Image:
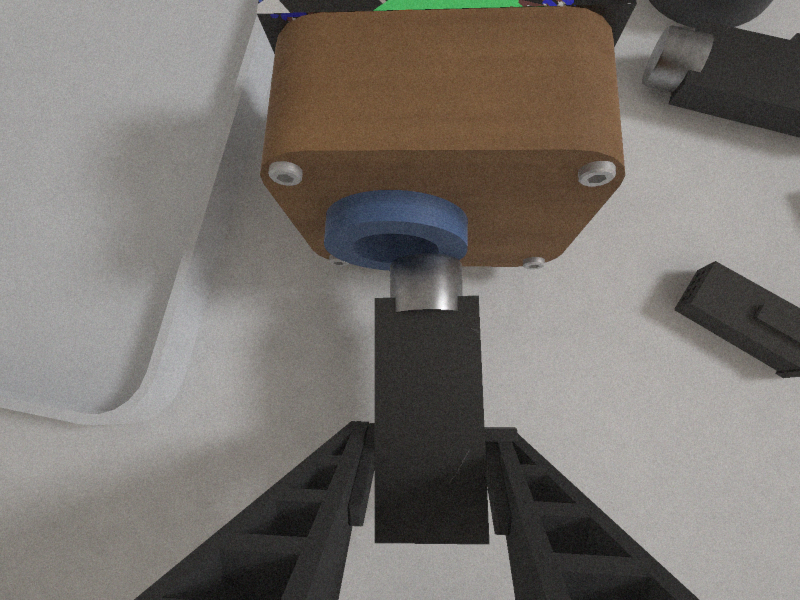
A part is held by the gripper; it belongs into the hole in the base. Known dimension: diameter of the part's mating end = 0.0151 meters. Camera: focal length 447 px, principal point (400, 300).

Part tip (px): (425, 263)
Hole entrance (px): (395, 249)
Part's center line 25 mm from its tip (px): (428, 383)
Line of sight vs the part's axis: 75 degrees
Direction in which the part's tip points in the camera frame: [-0.01, -0.98, 0.18]
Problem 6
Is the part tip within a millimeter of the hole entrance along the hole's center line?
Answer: Yes
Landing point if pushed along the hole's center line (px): (425, 259)
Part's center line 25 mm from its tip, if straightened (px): (422, 383)
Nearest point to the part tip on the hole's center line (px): (395, 253)
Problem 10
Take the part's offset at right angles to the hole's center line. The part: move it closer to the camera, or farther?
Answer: Closer
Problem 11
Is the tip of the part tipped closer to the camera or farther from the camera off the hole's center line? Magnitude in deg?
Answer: 3 degrees closer
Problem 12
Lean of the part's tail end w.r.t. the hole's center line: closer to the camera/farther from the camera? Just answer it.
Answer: Farther
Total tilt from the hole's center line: 4 degrees
